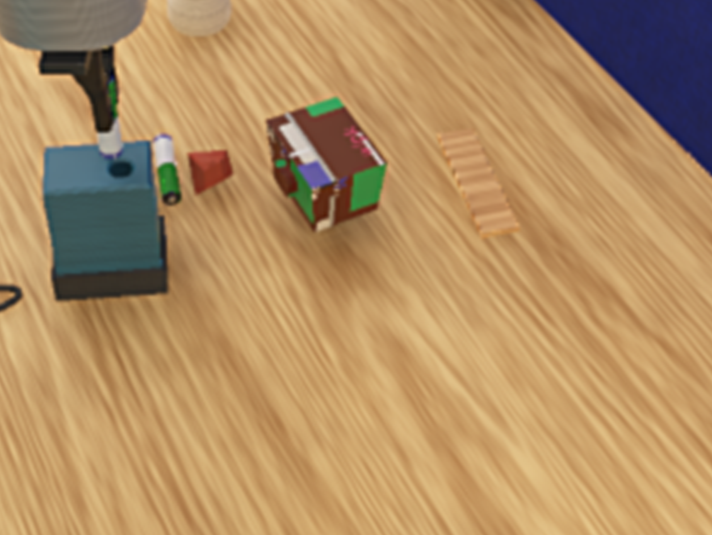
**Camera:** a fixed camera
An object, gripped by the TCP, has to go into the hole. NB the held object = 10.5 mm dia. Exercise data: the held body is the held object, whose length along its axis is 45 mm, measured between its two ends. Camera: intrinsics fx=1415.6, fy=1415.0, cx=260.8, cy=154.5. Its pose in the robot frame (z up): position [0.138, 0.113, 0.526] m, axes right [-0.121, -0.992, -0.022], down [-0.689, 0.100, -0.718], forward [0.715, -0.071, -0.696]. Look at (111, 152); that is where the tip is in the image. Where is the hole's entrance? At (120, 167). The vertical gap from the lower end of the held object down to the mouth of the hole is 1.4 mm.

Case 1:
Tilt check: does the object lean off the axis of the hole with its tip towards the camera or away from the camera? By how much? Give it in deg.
Can't tell exactly from this view: somewhere between 17 deg towards and 16 deg away. A closer look or another angle would help.
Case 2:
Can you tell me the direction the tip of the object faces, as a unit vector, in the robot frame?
[-0.05, 0.00, -1.00]
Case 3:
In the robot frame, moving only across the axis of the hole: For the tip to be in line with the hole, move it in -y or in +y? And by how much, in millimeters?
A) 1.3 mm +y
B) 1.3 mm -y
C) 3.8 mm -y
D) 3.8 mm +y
C
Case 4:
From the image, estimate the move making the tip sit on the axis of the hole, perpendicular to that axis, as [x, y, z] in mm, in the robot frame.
[-9.5, -3.8, 0.0]
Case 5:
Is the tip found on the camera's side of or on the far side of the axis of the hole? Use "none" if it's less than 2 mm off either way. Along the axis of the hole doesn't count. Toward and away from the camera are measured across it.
Far side
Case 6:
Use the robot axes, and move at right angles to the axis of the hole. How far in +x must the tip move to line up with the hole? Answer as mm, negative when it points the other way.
-9.5
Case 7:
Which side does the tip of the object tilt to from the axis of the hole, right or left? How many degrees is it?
0 deg
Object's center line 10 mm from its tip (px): (109, 135)
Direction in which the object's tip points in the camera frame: [0.02, 0.75, 0.66]
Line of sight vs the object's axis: 49 deg
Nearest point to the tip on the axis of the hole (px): (120, 165)
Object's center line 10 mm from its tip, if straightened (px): (109, 136)
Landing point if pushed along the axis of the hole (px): (111, 154)
